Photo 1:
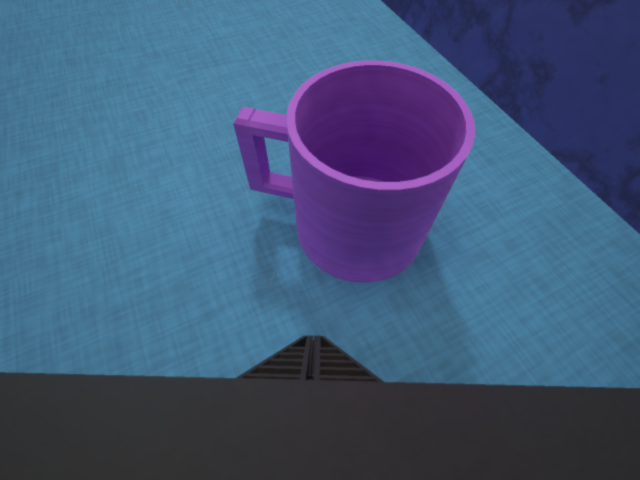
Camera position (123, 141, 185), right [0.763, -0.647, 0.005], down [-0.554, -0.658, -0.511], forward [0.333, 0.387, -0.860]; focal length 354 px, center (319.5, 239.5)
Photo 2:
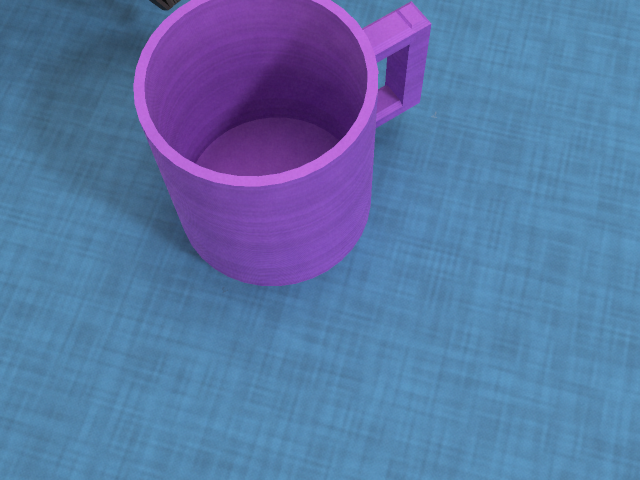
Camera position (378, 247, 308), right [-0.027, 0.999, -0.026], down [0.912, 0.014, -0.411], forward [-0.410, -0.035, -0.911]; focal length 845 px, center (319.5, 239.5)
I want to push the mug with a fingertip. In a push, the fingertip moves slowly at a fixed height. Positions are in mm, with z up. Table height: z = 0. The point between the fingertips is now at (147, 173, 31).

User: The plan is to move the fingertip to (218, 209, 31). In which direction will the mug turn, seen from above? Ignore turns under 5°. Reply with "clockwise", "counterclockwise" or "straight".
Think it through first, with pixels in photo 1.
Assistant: The push goes from (313, 341) to (372, 203).
In photo 1, it goes mostly up.
The center of mass is at (355, 186). Projected to the push's height, it's at (354, 191).
The push's line passes right of the center of mass.
Pushing up, right of the center of mass, turns it counterclockwise.
Answer: counterclockwise

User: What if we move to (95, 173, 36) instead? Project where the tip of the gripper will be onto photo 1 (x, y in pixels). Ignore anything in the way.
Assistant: (204, 429)

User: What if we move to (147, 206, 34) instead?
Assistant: (268, 285)

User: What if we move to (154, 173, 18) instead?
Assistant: (325, 339)
